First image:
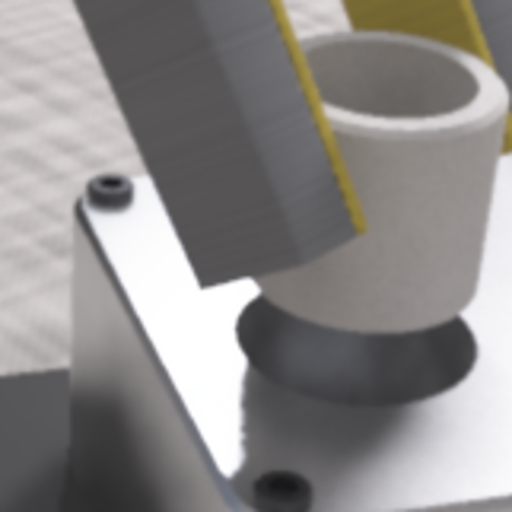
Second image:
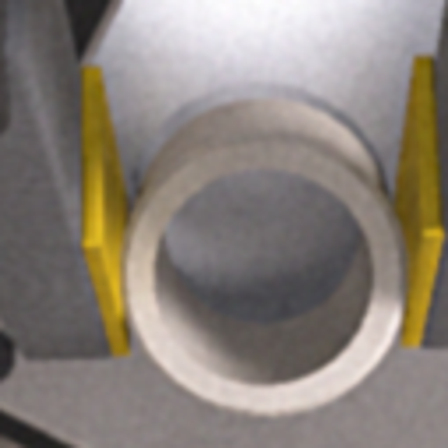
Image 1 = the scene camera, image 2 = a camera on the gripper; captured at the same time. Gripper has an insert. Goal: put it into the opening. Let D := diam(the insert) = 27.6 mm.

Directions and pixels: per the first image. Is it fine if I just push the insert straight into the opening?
Yes. It's lined up and straight, so slide it straight in.
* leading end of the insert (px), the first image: x=362, y=270
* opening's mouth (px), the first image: x=355, y=337
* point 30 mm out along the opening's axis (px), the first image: x=383, y=108
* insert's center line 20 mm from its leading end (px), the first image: x=380, y=115
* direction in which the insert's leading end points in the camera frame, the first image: [-0.08, 0.82, 0.56]
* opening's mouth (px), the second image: x=258, y=217
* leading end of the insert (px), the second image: x=262, y=228
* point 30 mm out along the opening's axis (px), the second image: x=259, y=276
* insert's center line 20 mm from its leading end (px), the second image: x=263, y=269
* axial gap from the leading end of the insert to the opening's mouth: 8.9 mm
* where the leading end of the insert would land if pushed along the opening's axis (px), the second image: x=261, y=213
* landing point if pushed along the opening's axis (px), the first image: x=354, y=334
